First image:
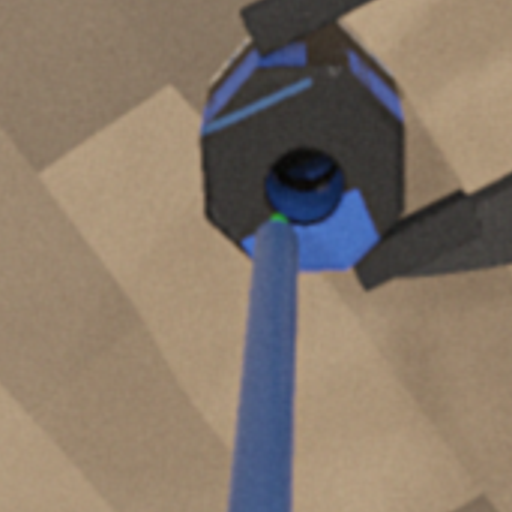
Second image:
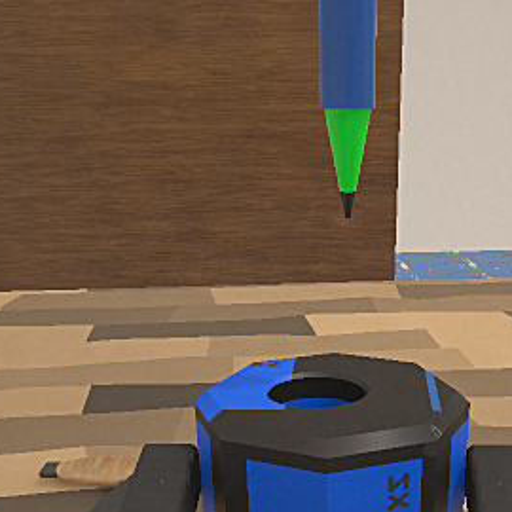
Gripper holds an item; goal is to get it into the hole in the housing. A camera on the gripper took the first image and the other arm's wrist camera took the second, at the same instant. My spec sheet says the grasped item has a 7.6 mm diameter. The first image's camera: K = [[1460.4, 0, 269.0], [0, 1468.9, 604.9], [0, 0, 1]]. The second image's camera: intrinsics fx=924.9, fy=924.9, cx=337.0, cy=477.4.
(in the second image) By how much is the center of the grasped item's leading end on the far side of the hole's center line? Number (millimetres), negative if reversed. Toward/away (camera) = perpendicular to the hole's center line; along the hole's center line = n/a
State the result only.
2.9
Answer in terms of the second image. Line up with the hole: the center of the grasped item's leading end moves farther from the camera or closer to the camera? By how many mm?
2.9 mm closer
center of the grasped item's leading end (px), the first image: (278, 214)
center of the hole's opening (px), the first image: (305, 189)
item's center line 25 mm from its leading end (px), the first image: (275, 263)
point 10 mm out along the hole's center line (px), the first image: (305, 205)
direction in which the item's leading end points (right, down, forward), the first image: [0.03, -0.54, 0.84]
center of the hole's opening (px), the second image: (316, 388)
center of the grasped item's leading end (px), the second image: (347, 217)
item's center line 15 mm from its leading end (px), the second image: (347, 105)
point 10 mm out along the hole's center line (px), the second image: (315, 325)
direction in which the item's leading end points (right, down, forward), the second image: [0.01, 0.91, 0.42]
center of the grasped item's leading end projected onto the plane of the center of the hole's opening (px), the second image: (348, 382)
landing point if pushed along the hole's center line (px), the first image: (280, 172)
